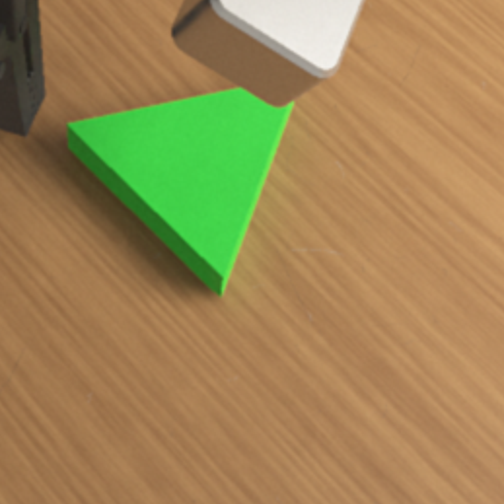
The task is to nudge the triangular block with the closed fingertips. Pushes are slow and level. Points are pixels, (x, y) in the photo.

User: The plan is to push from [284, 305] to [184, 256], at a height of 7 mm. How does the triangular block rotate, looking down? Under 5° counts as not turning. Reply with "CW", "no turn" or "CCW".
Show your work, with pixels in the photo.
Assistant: In the photo, it goes mostly left.
The center of mass is at [195, 167].
The push's line passes below the center of mass.
Pushing left, below the center of mass, turns it clockwise.
Answer: CW
